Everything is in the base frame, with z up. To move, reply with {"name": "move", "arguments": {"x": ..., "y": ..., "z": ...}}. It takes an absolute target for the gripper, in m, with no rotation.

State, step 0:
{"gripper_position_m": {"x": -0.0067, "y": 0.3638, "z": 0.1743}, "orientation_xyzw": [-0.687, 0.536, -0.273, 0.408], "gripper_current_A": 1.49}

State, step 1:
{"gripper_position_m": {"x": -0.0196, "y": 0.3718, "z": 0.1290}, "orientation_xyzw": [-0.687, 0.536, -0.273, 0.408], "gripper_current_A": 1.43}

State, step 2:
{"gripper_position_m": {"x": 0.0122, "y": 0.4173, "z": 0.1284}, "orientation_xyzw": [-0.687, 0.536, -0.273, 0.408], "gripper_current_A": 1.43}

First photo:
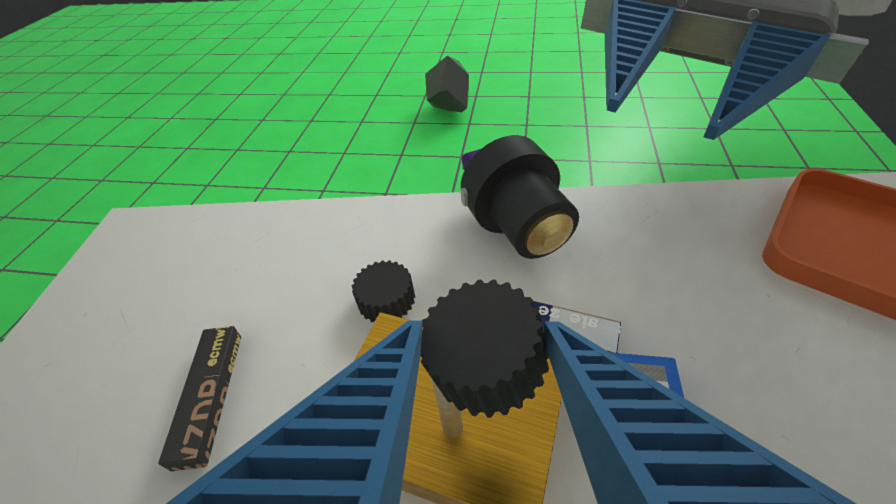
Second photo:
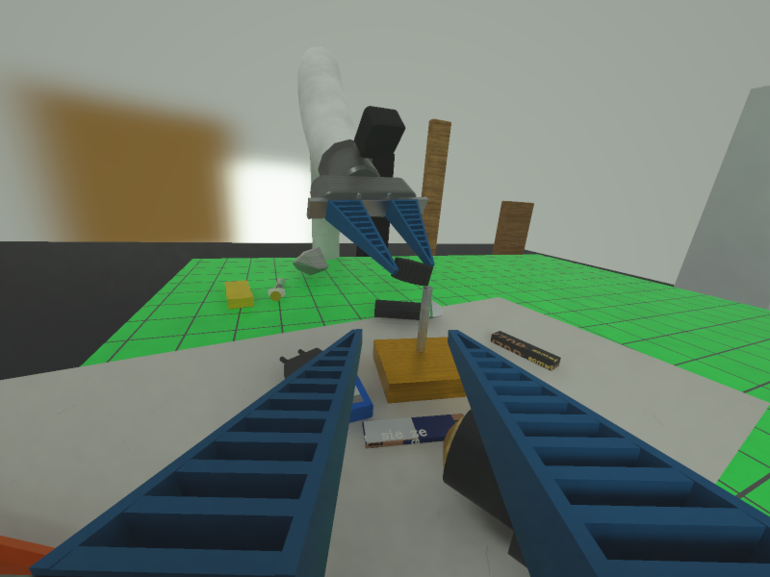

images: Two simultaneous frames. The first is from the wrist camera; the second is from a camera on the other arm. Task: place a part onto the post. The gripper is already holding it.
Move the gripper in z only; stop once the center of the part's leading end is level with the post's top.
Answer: {"name": "move", "arguments": {"x": 0.0122, "y": 0.4173, "z": 0.1228}}

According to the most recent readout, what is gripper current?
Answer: 1.43 A

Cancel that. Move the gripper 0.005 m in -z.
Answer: {"name": "move", "arguments": {"x": 0.0122, "y": 0.4173, "z": 0.1234}}
